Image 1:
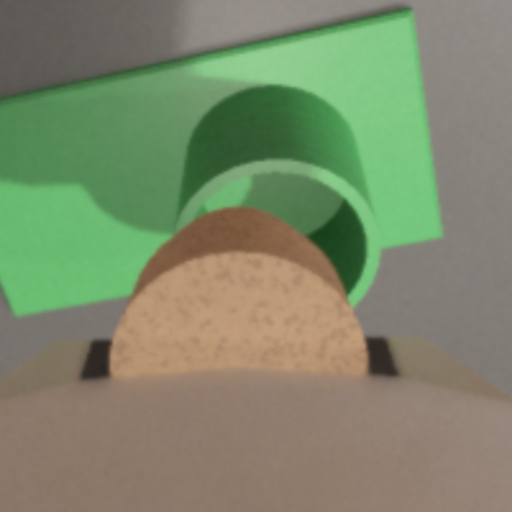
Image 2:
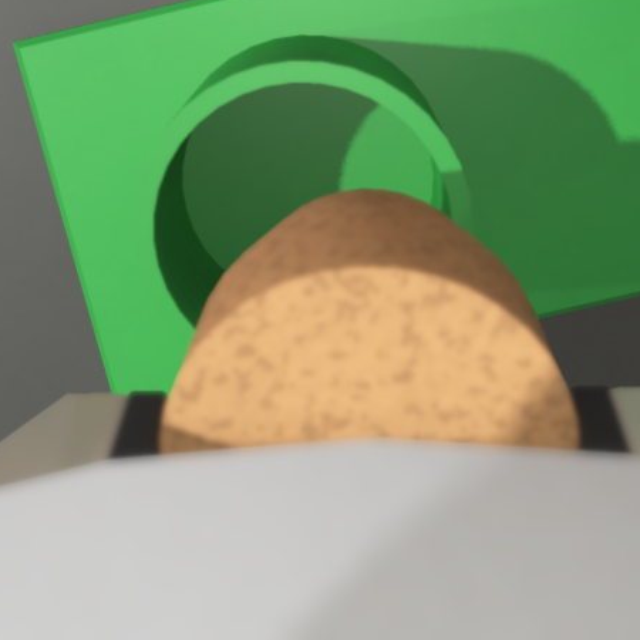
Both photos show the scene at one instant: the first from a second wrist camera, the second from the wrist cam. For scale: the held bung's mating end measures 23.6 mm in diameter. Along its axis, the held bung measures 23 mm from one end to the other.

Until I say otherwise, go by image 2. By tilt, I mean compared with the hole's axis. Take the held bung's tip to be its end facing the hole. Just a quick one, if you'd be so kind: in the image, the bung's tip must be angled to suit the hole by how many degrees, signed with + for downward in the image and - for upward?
+9°
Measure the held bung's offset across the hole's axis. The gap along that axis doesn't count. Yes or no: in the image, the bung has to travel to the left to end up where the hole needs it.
Yes
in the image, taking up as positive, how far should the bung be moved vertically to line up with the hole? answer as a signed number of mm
+3.1 mm
